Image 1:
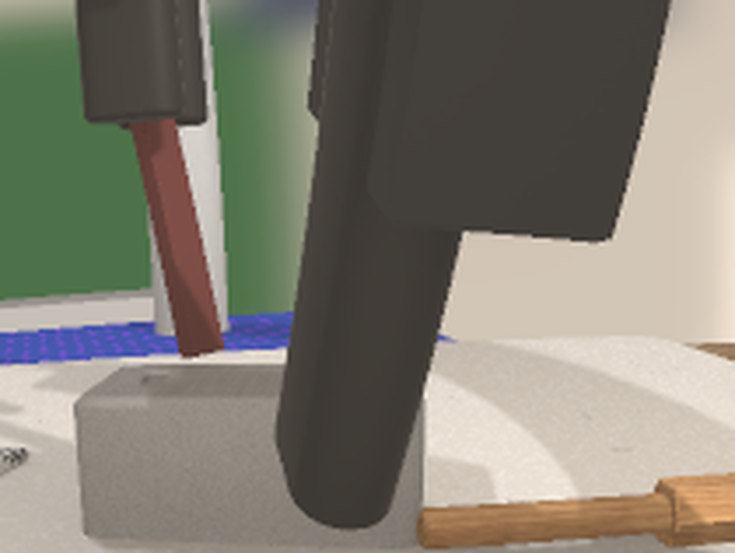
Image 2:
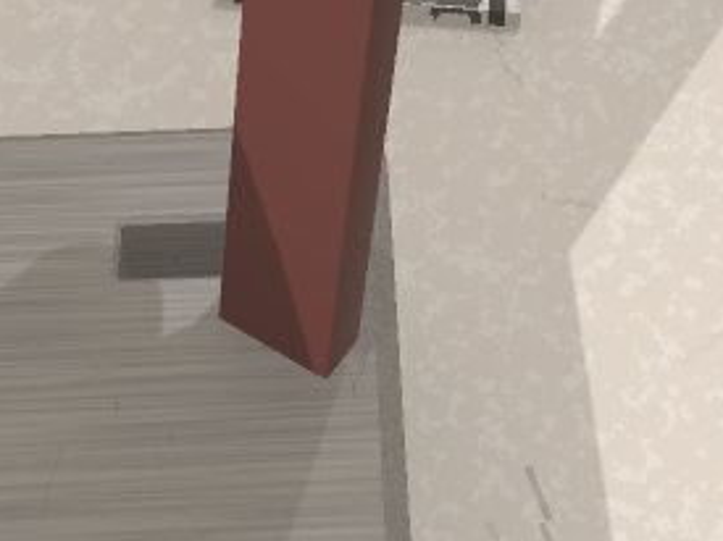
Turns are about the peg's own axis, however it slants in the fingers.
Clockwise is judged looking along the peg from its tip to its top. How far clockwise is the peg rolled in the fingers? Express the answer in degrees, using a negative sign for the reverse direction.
-31

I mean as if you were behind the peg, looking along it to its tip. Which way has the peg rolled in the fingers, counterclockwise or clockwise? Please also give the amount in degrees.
Clockwise, 31 deg

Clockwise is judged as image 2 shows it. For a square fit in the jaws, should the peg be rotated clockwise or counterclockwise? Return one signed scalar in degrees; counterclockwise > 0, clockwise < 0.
31

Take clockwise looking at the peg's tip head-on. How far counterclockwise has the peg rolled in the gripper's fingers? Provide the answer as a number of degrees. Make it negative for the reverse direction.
31
